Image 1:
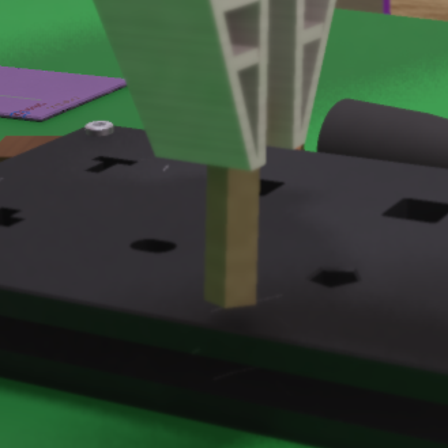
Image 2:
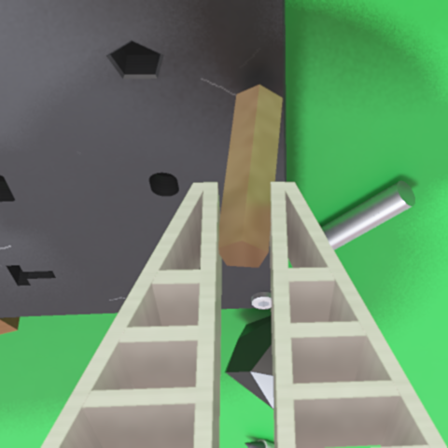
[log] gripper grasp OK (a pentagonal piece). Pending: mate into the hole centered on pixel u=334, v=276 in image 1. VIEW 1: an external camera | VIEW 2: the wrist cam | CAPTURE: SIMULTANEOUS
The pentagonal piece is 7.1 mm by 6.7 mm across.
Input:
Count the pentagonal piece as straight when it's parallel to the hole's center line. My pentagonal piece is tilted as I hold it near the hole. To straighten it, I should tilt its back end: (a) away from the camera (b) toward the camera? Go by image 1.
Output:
b

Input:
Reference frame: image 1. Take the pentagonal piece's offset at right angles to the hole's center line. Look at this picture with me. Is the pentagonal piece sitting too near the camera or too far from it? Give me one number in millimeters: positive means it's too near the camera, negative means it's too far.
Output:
+12.5 mm

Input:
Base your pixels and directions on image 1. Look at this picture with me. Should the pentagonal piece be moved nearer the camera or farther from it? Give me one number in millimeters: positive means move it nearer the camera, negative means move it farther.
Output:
-12.5 mm

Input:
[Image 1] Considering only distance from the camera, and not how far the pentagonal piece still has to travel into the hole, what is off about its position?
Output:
It is too close to the camera

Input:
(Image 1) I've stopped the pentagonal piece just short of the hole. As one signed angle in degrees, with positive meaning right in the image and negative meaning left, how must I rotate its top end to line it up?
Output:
-4°

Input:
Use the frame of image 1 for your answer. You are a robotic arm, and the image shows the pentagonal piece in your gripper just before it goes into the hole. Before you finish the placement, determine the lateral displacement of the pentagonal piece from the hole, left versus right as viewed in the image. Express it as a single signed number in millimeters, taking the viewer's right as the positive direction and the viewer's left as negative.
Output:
-14.4 mm

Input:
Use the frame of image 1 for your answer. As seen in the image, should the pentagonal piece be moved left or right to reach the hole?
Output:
Right

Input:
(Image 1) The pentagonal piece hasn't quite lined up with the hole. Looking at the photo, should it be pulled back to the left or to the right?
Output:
It should be pulled back to the right.
